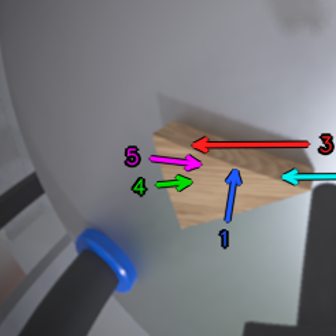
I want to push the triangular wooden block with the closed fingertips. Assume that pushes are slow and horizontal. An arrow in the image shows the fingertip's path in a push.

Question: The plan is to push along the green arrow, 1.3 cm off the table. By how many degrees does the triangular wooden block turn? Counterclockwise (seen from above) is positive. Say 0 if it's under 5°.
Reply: 0
